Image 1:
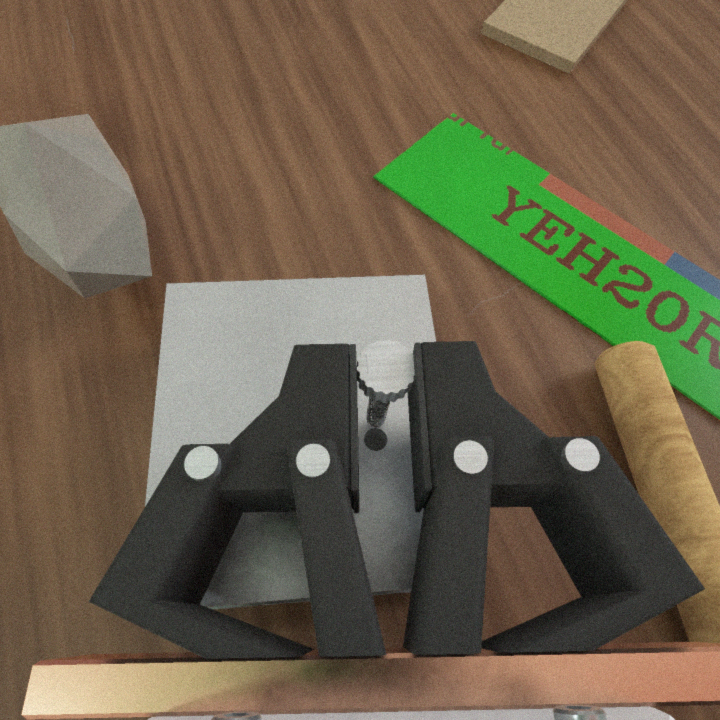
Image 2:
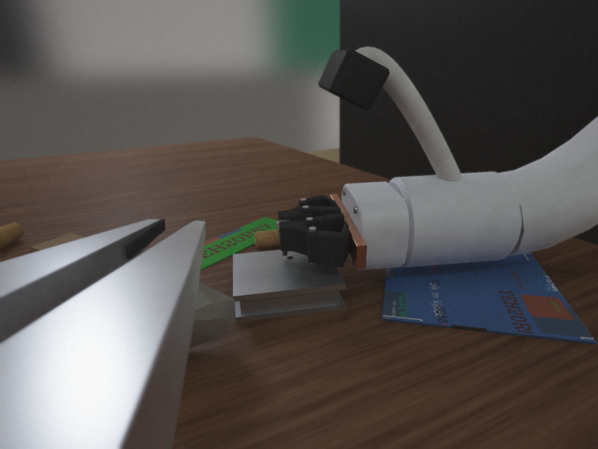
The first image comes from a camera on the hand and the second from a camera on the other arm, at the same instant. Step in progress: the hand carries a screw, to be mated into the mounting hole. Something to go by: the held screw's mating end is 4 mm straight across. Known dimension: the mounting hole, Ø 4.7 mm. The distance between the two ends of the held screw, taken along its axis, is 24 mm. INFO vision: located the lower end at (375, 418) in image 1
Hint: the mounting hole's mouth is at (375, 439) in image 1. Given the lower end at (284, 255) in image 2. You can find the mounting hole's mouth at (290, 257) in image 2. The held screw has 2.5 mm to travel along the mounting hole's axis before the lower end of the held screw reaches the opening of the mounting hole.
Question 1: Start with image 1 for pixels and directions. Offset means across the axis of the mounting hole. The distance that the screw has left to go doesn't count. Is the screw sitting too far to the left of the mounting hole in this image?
Yes
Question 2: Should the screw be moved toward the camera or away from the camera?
toward the camera
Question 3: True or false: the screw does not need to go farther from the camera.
True
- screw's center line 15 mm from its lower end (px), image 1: (382, 388)
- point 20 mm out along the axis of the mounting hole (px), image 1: (385, 402)
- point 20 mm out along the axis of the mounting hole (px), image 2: (288, 231)
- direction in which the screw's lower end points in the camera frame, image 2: [0.03, 0.93, 0.35]
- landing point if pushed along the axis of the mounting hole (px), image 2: (284, 258)
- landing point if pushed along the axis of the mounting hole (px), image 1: (374, 422)
